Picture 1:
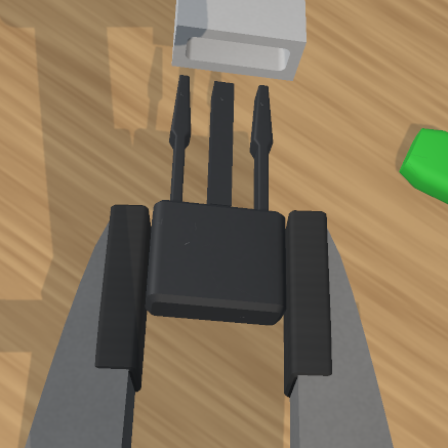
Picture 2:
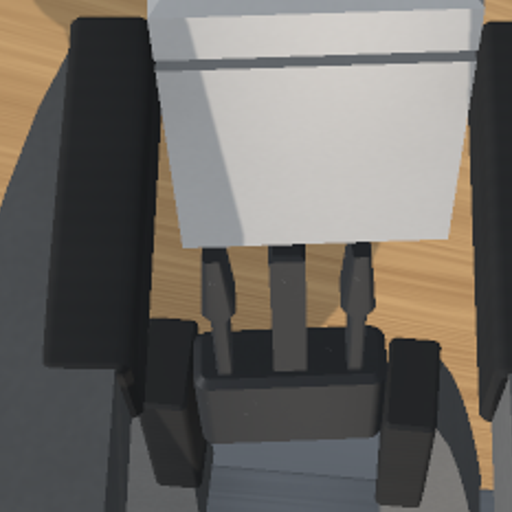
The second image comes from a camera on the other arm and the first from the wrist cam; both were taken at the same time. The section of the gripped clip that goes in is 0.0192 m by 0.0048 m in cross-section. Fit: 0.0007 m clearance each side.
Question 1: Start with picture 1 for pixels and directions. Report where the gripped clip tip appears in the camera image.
x=222, y=88
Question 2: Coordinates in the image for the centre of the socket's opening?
x=237, y=54
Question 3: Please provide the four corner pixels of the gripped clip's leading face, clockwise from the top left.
x=179, y=74, x=268, y=85, x=263, y=102, x=177, y=91
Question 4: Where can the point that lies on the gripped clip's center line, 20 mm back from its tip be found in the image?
x=219, y=174
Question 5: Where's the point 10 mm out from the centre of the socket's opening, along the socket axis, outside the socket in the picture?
x=236, y=93
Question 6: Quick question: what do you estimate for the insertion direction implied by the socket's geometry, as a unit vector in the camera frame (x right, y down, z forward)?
[0.03, -0.90, 0.42]
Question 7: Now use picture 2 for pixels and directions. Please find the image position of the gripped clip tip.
x=286, y=239
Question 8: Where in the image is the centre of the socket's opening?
x=313, y=194
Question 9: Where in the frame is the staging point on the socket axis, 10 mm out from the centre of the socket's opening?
x=313, y=242
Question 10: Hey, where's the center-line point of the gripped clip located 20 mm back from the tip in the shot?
x=288, y=323
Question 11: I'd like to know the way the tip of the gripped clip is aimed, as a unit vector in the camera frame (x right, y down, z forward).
[0.00, -0.50, -0.86]
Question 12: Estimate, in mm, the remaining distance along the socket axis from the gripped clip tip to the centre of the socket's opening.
9 mm
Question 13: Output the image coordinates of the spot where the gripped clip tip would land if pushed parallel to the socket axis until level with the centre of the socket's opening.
x=284, y=194
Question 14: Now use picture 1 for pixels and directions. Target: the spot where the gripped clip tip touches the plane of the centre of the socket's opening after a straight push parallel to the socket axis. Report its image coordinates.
x=223, y=52
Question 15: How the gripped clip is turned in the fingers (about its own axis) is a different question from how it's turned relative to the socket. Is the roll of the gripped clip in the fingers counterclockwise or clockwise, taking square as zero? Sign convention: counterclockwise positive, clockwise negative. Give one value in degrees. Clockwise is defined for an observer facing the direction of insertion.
-8
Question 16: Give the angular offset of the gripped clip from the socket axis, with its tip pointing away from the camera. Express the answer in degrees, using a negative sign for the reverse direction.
0
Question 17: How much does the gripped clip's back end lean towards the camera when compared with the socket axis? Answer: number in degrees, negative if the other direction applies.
0
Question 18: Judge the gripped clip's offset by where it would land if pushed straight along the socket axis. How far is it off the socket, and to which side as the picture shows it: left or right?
3 mm to the left
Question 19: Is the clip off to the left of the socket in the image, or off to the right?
It's off to the left.
